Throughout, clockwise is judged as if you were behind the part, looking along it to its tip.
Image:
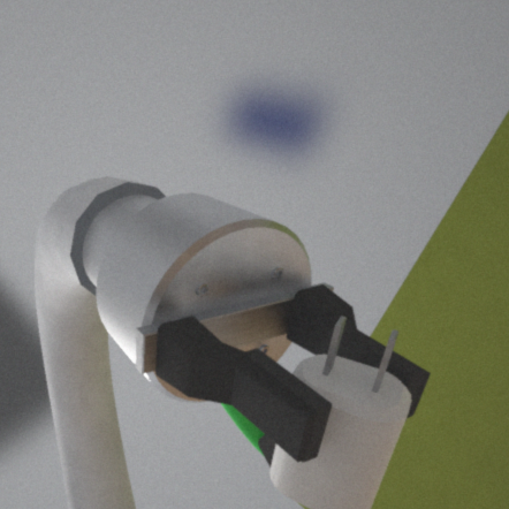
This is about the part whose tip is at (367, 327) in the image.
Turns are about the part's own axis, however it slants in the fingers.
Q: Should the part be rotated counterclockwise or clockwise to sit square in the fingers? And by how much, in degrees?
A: Counterclockwise, 29°
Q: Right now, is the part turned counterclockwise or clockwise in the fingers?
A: Clockwise
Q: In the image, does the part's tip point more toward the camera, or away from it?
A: Toward
